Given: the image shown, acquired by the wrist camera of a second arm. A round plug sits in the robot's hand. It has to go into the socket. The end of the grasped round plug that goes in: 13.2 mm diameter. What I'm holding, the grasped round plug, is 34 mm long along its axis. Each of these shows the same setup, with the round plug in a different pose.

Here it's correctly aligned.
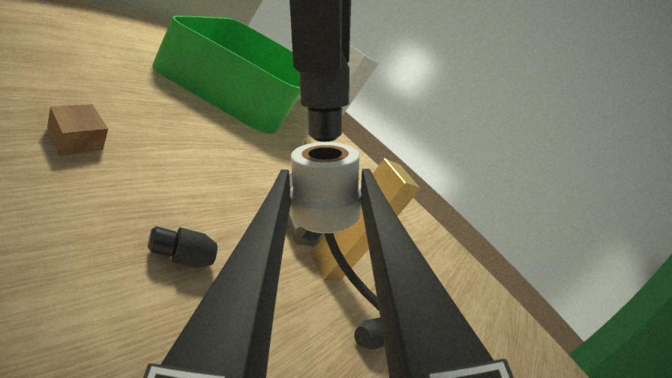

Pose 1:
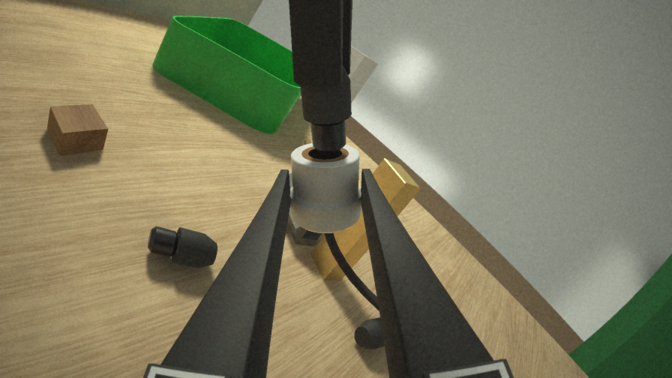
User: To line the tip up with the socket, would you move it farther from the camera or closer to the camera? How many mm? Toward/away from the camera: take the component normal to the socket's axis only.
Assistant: Closer, 0.4 mm
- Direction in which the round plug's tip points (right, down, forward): [0.05, 0.82, 0.57]
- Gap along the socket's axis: 2.2 mm

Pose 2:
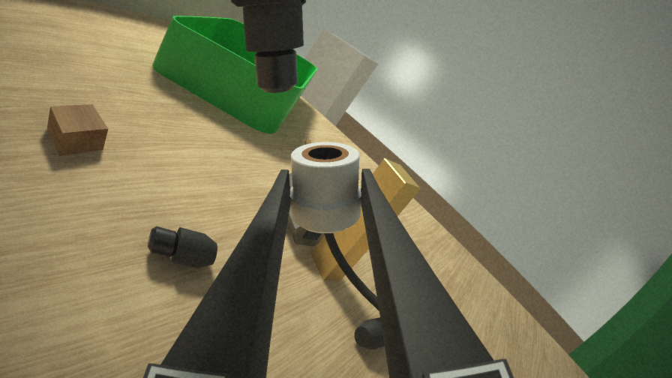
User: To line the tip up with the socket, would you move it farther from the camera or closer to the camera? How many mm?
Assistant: Farther, 13.8 mm
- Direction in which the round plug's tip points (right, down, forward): [0.01, 0.84, 0.54]
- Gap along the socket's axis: 28.7 mm

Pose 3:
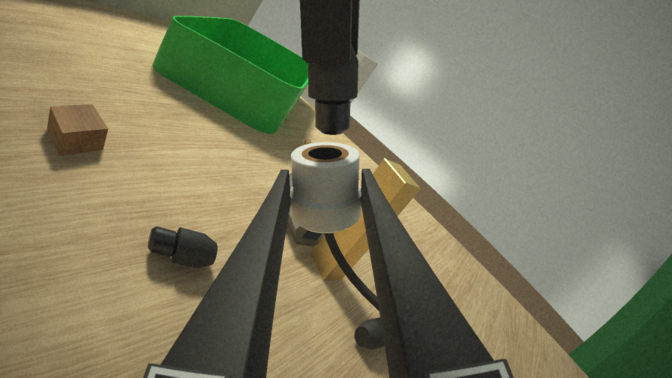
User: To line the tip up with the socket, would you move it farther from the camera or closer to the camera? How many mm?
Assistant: Farther, 0.7 mm
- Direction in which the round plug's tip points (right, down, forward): [-0.01, 0.88, 0.48]
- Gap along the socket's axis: 9.4 mm

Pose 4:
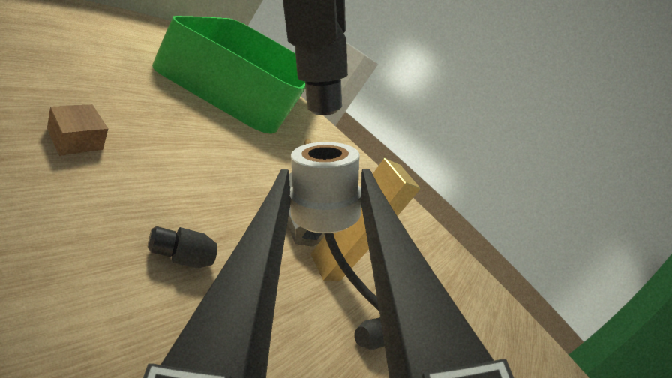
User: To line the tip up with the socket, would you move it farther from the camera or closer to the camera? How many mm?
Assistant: 0.0 mm
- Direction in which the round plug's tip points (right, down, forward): [0.05, 0.83, 0.55]
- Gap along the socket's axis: 17.1 mm

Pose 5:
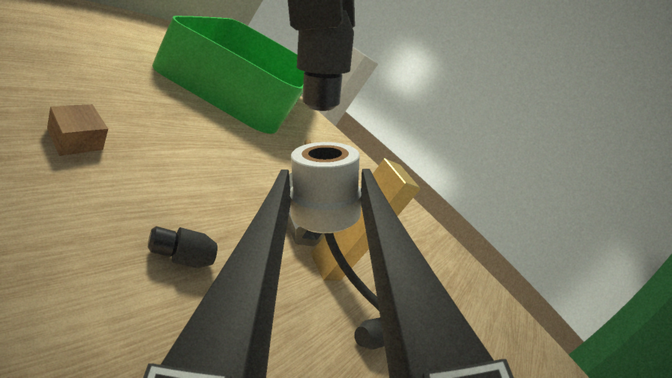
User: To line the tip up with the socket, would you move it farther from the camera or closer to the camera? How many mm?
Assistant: Farther, 7.4 mm
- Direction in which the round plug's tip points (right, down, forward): [-0.08, 0.84, 0.54]
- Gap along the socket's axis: 20.6 mm

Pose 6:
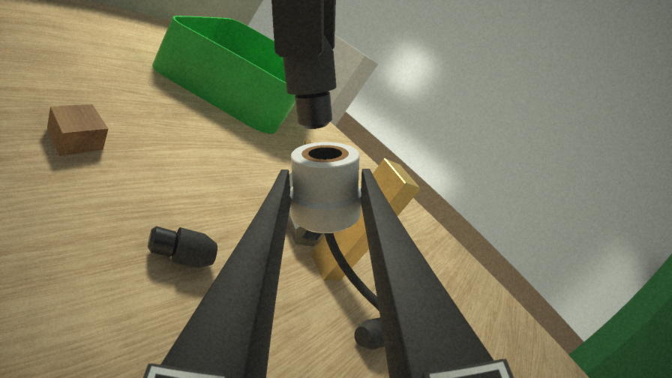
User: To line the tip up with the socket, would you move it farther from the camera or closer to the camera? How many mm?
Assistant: Farther, 1.2 mm
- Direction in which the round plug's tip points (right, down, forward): [0.08, 0.88, 0.47]
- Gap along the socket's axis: 11.9 mm

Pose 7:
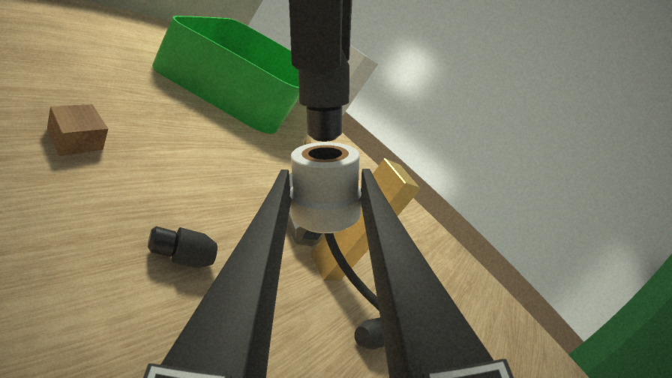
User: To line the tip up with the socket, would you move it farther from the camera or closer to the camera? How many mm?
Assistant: Farther, 2.9 mm
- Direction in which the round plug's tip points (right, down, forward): [0.00, 0.88, 0.48]
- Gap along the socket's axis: 7.5 mm
